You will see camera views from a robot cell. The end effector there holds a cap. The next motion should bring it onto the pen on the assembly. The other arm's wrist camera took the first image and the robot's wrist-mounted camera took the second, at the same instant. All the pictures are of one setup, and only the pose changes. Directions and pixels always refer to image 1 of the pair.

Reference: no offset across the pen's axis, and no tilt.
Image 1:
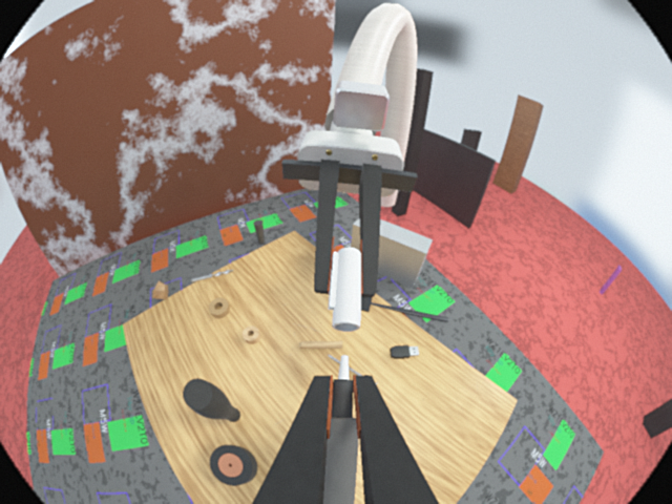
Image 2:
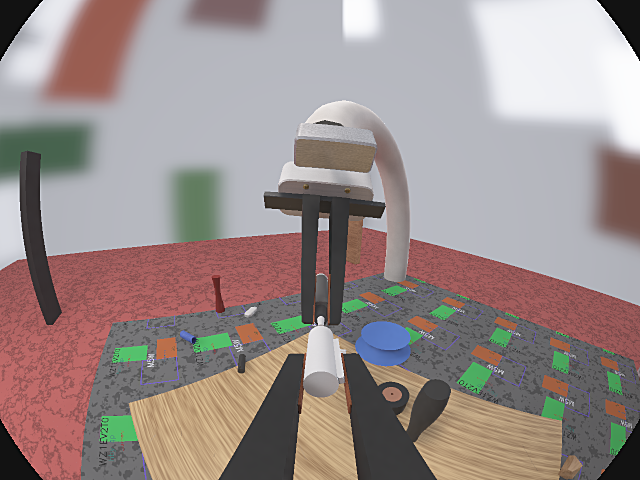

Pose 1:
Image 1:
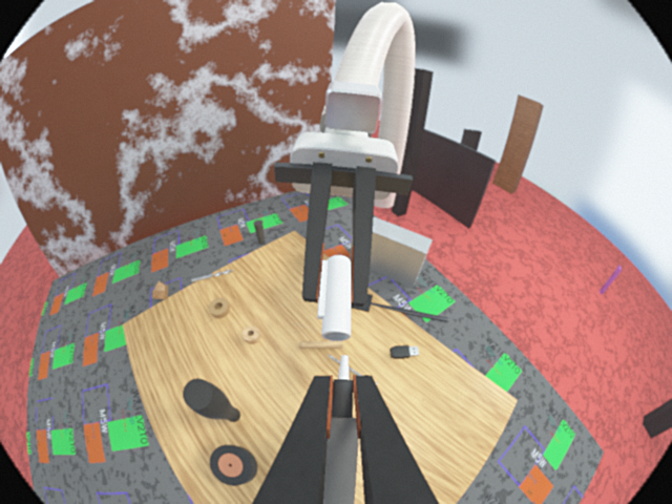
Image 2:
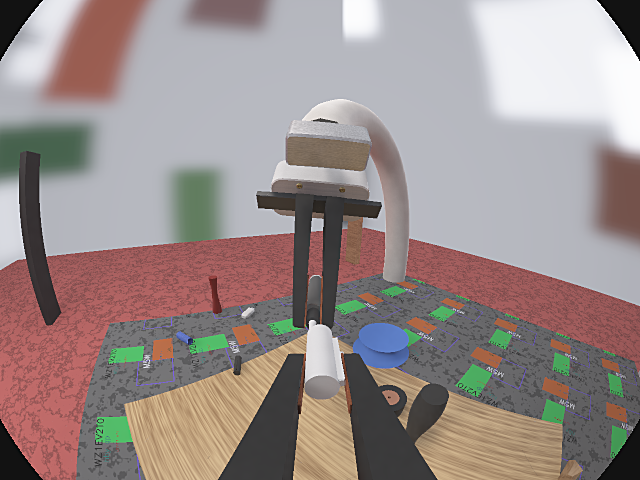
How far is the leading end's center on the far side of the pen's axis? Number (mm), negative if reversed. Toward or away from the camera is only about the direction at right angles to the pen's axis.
-1.8
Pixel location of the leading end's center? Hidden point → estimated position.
(336, 336)
